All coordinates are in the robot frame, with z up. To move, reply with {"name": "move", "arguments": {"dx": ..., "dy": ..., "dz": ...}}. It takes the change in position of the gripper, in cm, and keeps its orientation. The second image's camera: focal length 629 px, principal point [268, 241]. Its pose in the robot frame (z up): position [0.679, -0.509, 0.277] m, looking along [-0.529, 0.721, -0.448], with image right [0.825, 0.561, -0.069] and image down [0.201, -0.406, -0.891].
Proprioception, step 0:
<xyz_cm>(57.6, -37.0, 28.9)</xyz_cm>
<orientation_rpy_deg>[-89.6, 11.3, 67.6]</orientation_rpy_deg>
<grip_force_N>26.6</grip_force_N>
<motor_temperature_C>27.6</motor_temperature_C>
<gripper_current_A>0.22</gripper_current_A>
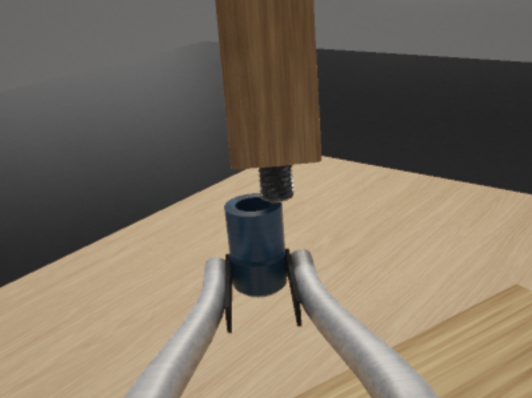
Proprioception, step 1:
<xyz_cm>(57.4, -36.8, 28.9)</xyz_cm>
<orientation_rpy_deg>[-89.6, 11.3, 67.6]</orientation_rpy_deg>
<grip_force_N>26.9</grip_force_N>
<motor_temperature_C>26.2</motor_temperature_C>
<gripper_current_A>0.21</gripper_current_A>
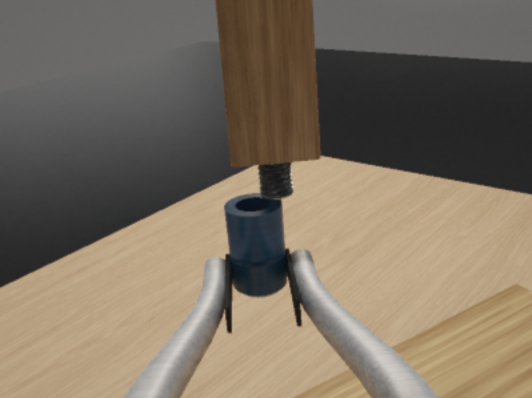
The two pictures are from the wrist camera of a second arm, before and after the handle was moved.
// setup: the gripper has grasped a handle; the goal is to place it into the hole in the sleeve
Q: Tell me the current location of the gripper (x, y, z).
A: (57.4, -36.8, 28.9)

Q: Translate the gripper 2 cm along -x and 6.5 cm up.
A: {"name": "move", "arguments": {"dx": -2.0, "dy": 0.0, "dz": 6.5}}

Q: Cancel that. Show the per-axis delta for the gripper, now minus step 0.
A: (-0.2, 0.2, 0.0)
